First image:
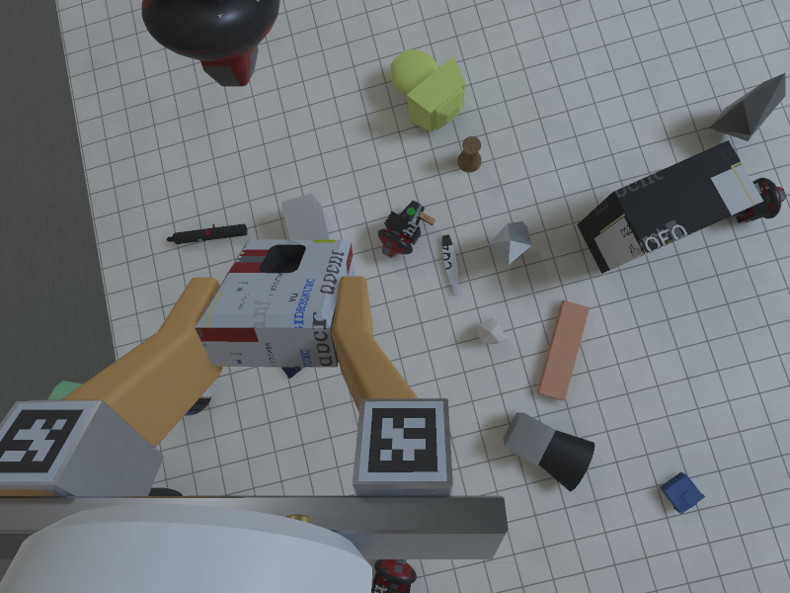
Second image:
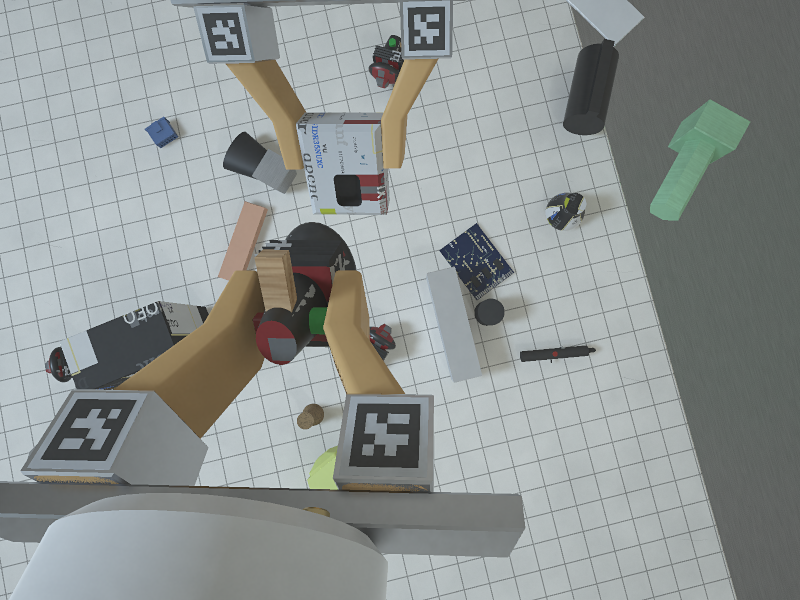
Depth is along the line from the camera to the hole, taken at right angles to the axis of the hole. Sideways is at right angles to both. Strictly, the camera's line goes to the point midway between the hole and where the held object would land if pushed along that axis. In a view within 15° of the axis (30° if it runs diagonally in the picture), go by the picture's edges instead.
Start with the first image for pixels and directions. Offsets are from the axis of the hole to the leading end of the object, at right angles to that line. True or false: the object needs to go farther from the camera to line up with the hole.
False
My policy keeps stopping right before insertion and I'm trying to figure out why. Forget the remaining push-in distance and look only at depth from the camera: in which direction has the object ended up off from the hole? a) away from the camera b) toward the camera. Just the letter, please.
a
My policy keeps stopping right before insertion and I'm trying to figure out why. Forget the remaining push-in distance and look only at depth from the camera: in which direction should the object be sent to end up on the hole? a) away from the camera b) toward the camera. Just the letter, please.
b
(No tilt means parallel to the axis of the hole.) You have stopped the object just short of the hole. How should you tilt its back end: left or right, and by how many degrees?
Right, 3.4°
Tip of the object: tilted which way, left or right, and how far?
3.4° to the right
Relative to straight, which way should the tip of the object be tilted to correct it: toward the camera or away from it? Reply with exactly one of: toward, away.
toward
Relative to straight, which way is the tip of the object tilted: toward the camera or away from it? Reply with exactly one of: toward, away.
away
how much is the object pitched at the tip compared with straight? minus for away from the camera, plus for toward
-10.9°
